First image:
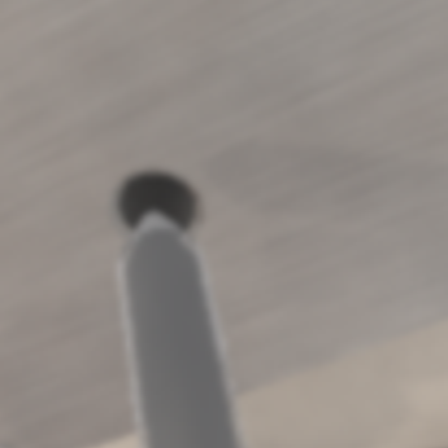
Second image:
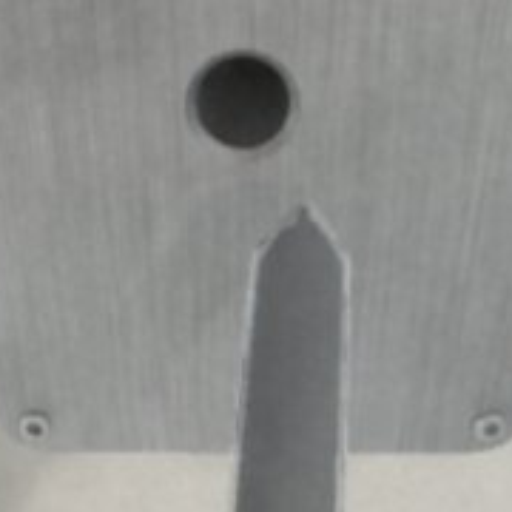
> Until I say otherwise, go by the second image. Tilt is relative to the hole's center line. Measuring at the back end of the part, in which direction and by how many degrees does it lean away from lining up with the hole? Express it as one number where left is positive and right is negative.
+5°
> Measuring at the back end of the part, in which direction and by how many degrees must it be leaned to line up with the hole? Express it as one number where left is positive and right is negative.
-5°
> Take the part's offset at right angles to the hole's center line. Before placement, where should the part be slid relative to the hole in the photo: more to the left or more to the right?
It should be slid more to the left.
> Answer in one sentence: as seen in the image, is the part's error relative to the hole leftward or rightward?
Its error is rightward.
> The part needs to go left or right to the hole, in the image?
Left
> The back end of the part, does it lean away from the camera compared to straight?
Yes
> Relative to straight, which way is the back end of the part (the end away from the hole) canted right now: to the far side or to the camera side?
Far side
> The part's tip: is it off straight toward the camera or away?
Toward, by 8°.
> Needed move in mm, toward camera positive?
5 mm
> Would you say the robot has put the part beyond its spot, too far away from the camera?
Yes
